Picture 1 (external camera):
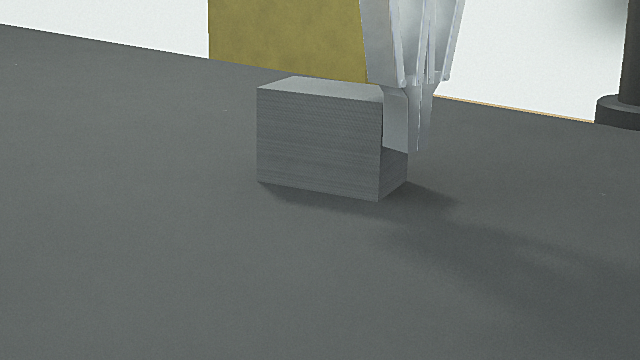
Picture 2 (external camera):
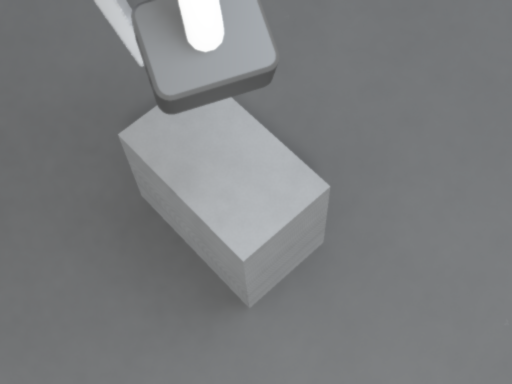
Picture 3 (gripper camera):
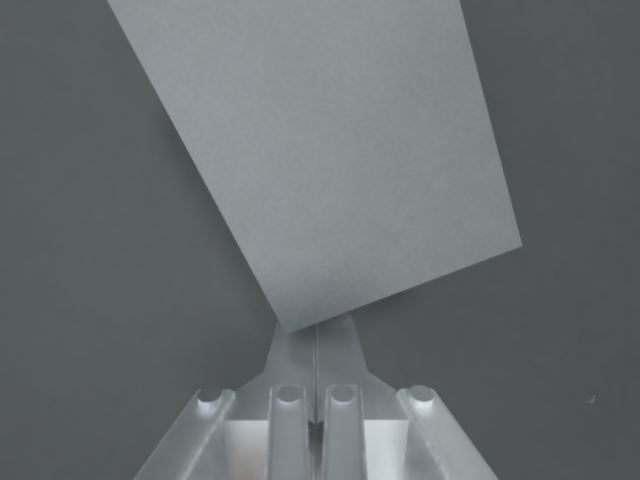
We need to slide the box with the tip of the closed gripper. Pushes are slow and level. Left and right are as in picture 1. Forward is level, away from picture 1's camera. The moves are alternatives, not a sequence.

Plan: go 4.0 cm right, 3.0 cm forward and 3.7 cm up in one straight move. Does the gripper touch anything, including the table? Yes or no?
No

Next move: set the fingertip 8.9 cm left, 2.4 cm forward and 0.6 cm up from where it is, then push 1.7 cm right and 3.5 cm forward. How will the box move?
It slides, and turns clockwise by about 30° (seen from above).

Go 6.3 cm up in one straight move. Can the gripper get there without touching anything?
Yes.
